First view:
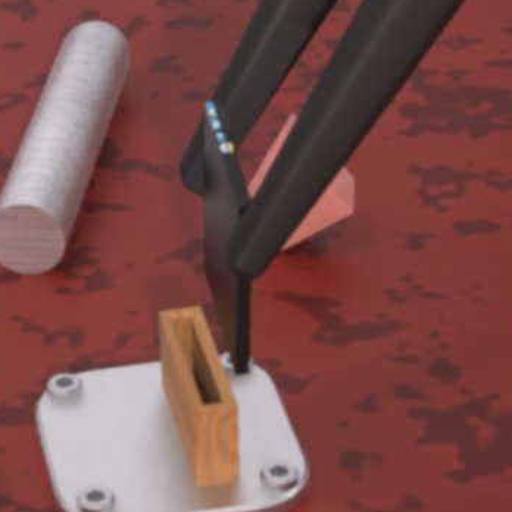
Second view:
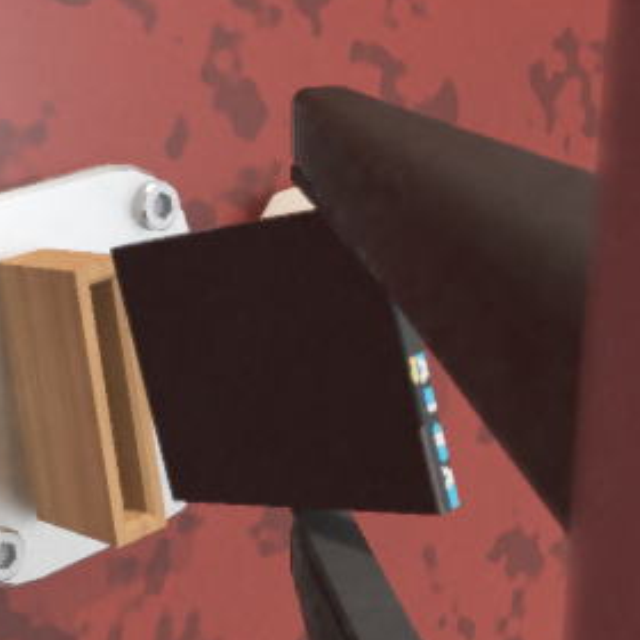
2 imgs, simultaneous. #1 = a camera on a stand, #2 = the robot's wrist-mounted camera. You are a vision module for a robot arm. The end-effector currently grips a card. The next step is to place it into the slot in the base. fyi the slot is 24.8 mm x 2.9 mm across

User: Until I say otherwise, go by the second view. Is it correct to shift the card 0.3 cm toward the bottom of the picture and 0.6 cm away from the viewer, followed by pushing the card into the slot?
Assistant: Not yet. Tilt the card's tail end 9° toward the bottom of the picture and 4° away from the viewer, pivoting on its leading end. Then make that move, and guide it straight in.
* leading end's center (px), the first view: [225, 321]
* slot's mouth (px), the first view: [197, 357]
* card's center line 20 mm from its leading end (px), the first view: [227, 217]
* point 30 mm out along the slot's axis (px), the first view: [190, 185]
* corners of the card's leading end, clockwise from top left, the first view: [203, 270], [217, 268], [249, 374], [235, 376]
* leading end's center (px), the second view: [148, 372]
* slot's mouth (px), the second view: [122, 402]
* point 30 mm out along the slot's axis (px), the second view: [352, 453]
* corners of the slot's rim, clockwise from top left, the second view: [92, 285], [115, 278], [151, 514], [129, 524]
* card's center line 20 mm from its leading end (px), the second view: [301, 362]
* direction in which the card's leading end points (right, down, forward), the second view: [-0.57, 0.09, 0.81]
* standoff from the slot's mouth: 0.9 cm
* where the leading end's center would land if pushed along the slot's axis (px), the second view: [86, 360]
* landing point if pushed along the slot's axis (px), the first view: [227, 373]
